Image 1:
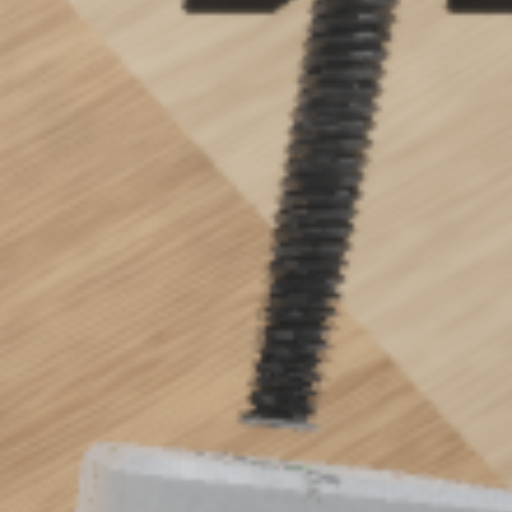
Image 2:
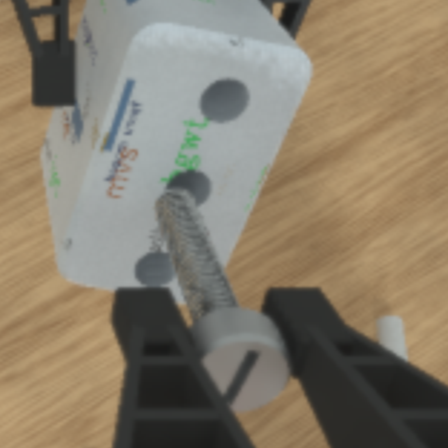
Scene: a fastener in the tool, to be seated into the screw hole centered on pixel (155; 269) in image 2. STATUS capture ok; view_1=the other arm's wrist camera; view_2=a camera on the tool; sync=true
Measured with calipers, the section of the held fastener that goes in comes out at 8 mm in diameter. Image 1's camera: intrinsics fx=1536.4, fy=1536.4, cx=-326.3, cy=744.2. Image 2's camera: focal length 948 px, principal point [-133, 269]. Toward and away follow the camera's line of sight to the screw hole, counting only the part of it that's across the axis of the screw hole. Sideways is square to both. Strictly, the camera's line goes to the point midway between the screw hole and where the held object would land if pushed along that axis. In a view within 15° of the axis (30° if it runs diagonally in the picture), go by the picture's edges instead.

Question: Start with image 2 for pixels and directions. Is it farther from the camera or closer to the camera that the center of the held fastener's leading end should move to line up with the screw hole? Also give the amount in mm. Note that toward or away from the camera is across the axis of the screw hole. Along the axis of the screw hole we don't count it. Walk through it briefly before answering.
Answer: Image 2: tip at [173, 205], screw hole at [155, 269]
Image 1: tip at [277, 427], screw hole at [218, 454]
Let g be the gap along the axis, d the offset away from image 2's camera, and s the offset to the right in image 2
s ≈ 7.4 mm
In image 2 it looks -11.2 mm out along the axis: 0.56 g + 0.83 d - 0.03 s = -11.2
In image 1 it looks 3.1 mm out along the axis: 1.0 g + 0.01 d - 0.01 s = 3.1
Solving: g = 3.3 mm, d = -15.5 mm
Answer: 15.5 mm farther

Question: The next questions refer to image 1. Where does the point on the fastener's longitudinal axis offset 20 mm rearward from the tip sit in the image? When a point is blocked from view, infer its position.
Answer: [316, 214]

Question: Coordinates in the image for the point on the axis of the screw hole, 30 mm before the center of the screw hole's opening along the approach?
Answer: [269, 165]

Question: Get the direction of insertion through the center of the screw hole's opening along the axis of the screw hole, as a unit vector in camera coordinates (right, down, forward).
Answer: [-0.09, 0.97, 0.23]

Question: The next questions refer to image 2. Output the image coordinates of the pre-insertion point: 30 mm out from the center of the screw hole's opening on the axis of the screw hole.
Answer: [183, 358]

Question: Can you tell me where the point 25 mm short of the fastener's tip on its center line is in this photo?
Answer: [200, 274]

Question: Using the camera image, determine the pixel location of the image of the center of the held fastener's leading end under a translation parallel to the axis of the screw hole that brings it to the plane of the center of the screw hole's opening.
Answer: [170, 196]

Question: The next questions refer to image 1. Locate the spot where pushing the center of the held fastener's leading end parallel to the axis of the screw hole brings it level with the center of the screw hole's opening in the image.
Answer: [270, 462]
